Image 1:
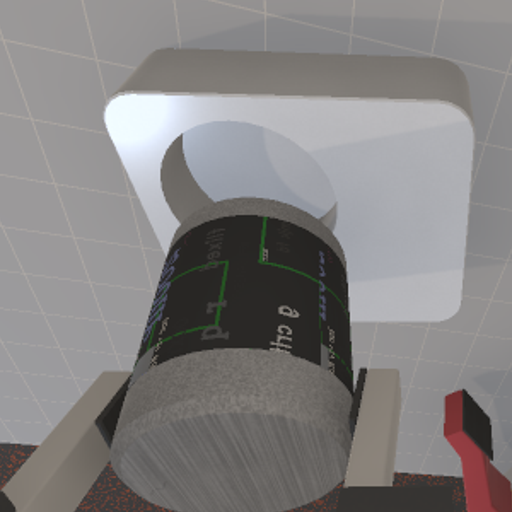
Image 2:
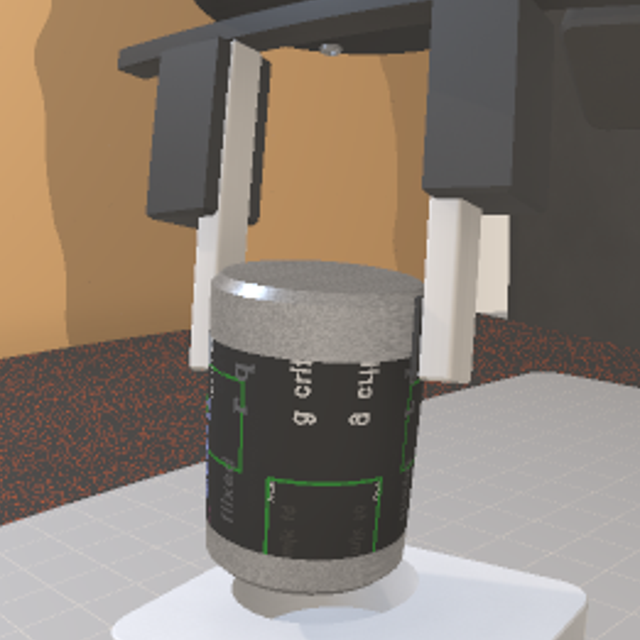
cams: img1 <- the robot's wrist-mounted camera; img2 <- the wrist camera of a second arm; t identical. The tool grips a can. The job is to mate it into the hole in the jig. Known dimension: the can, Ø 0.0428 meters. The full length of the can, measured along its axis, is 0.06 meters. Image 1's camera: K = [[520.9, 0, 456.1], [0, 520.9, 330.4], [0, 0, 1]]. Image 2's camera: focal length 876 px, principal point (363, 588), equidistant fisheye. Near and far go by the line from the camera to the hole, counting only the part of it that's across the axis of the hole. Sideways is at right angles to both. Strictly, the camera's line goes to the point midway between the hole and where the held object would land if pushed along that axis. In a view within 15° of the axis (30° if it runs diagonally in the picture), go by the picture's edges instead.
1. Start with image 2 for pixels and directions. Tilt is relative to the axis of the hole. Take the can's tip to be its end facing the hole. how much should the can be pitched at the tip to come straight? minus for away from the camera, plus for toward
+4°

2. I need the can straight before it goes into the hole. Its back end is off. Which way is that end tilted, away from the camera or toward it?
Toward the camera.

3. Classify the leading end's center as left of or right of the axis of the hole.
Left

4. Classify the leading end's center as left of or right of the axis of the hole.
Left

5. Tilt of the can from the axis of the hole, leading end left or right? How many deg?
6° left

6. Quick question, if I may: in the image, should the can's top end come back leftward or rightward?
It should come back 6° leftward.

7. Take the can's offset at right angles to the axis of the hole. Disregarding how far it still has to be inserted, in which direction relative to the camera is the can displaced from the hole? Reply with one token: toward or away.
toward

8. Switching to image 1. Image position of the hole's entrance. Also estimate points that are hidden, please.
(252, 201)

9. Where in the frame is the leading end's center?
(263, 263)

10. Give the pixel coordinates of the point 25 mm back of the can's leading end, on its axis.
(255, 333)

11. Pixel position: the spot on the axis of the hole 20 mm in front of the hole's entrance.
(233, 250)

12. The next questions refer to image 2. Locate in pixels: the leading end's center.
(304, 550)

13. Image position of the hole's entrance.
(325, 580)

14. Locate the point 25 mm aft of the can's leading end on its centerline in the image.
(311, 442)

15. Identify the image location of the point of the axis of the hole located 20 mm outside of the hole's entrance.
(320, 500)

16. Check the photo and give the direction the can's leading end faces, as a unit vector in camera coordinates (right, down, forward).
[-0.09, 0.87, 0.49]

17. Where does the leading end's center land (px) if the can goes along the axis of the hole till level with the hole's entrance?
(307, 600)

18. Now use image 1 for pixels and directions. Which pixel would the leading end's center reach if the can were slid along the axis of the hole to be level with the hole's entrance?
(271, 234)
